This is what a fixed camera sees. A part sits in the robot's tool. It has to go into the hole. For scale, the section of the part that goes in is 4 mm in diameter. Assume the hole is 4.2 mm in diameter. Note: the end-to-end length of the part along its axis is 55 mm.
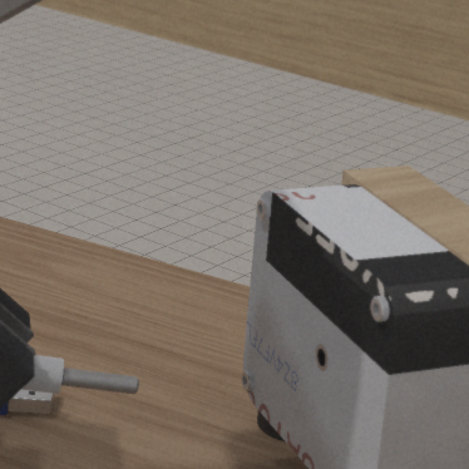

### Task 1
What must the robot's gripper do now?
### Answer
Tilt the part's tail end 13.8 degrees down in the image and 8.4 degrees towards the camera, pivoting on its tip. Shift the part 1.2 mm up in the image and 11.3 mm towards the camera. Then guide it straight in.
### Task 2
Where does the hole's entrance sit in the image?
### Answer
(321, 357)
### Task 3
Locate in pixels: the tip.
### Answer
(137, 385)
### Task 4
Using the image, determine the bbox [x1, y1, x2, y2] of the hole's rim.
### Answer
[317, 348, 325, 366]
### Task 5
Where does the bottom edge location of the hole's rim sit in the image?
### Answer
(322, 366)
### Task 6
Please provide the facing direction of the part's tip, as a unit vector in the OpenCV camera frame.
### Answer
[0.97, 0.16, 0.20]
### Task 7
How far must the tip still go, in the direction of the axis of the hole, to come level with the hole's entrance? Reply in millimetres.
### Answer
42.0 mm
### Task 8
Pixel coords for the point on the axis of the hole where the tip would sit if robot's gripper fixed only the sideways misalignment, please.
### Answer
(153, 378)
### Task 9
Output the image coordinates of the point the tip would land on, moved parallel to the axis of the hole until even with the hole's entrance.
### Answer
(301, 365)
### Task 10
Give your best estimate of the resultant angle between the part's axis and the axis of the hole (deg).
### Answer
16.1
